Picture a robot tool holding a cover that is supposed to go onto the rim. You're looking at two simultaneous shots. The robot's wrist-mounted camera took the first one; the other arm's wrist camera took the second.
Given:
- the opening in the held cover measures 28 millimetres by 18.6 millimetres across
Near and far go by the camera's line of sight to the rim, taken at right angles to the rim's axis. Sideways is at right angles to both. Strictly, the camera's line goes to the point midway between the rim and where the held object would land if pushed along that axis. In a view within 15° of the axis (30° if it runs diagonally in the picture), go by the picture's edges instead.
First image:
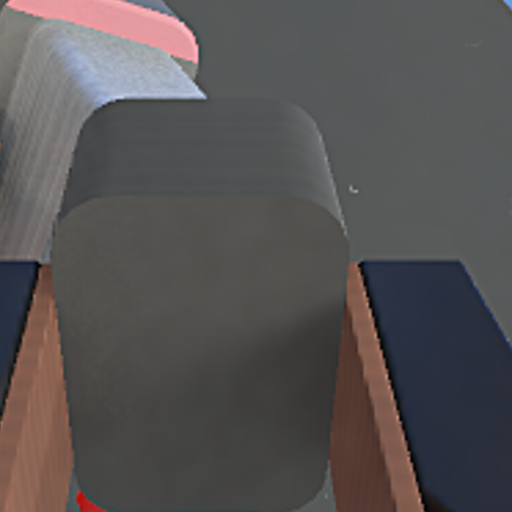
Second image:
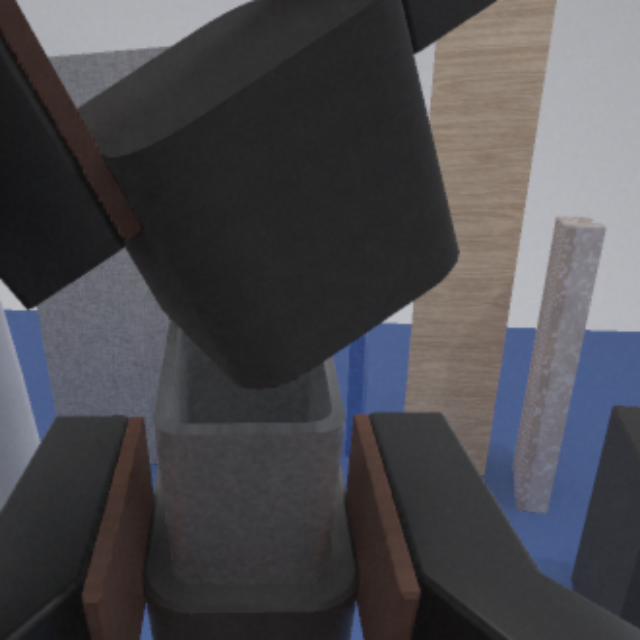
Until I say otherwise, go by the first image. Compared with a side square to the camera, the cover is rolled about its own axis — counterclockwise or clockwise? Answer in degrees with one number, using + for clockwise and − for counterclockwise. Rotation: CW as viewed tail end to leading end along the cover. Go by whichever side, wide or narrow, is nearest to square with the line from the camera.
0.0
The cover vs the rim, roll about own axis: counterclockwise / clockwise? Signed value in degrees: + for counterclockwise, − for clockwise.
+23.5
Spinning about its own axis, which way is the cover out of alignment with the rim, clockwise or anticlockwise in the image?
It's out anticlockwise.
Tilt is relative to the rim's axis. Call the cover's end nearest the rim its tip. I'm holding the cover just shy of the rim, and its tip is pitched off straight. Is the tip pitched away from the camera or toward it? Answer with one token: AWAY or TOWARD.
AWAY
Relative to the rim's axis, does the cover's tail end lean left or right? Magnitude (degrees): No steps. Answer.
Left, 16.9 degrees
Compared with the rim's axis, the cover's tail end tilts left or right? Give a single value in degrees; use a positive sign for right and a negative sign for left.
-16.9
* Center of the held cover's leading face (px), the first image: (200,257)
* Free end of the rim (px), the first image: (130,240)
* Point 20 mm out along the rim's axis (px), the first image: (210,368)
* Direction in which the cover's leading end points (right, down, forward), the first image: [-0.02, -0.62, 0.79]
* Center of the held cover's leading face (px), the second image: (288,281)
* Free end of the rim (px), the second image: (248,357)
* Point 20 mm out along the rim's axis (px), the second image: (245,129)
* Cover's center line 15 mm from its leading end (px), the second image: (219,121)
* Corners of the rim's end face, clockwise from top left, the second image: (173,300), (321,299), (348,432), (149,434)
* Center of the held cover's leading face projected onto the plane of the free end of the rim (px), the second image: (286,342)
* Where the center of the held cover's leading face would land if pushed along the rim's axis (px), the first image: (175,221)
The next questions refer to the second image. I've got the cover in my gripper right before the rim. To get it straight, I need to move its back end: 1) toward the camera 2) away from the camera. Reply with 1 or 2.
2
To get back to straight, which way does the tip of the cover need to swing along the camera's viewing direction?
Toward the camera
